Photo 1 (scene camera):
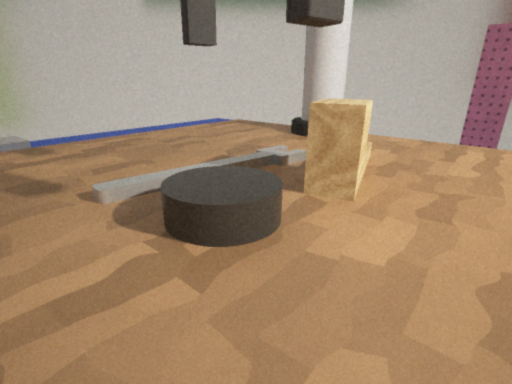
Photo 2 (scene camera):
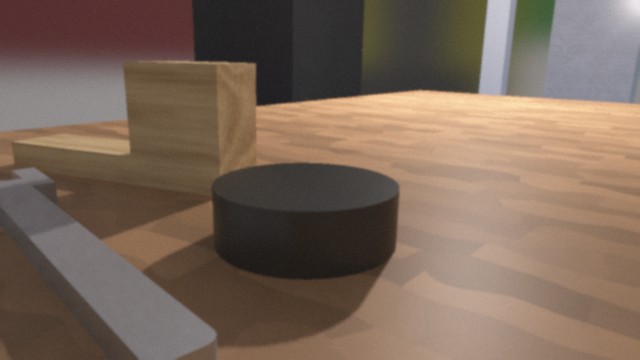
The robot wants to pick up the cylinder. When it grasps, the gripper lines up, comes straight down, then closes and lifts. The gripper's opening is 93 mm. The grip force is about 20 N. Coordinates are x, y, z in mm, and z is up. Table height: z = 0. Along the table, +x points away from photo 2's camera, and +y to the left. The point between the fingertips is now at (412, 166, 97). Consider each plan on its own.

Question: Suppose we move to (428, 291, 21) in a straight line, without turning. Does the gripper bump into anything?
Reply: Yes

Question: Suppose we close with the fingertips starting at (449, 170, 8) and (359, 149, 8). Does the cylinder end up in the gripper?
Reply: Yes

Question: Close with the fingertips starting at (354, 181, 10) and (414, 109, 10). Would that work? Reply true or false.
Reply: true

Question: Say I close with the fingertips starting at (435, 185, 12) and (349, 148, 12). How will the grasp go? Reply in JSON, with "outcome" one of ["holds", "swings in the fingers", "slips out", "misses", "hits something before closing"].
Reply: {"outcome": "holds"}

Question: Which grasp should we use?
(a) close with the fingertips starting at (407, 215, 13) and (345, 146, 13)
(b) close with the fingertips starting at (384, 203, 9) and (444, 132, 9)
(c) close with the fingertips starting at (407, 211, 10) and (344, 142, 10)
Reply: (b)

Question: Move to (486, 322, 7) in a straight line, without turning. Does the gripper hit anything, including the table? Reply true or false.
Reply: true

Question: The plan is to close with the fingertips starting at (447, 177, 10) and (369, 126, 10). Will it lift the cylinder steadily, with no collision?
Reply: Yes

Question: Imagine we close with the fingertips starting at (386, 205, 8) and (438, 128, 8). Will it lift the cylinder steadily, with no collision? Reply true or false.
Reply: true
